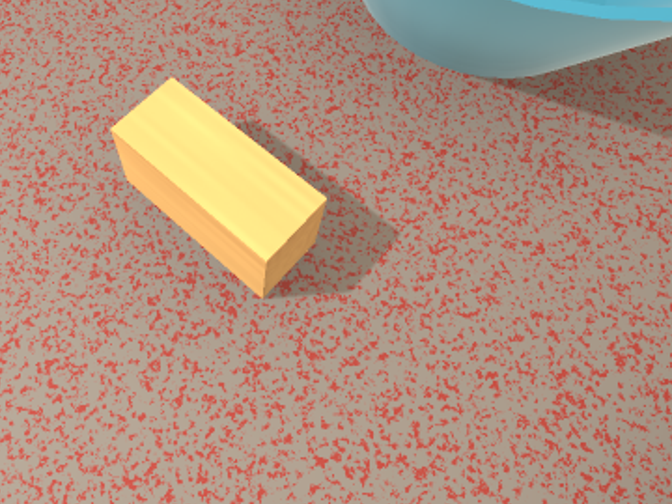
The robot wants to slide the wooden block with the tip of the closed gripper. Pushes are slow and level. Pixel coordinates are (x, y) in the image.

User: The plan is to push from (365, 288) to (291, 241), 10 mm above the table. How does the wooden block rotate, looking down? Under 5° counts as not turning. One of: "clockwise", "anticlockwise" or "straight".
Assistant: straight
